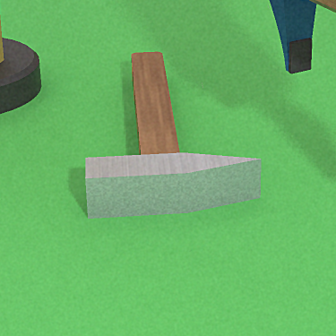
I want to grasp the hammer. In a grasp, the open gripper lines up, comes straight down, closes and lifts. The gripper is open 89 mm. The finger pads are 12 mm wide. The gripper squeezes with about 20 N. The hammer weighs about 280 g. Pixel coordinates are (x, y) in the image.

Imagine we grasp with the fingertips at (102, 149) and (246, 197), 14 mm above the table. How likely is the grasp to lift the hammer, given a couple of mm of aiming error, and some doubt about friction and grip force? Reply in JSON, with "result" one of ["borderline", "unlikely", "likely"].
{"result": "likely"}
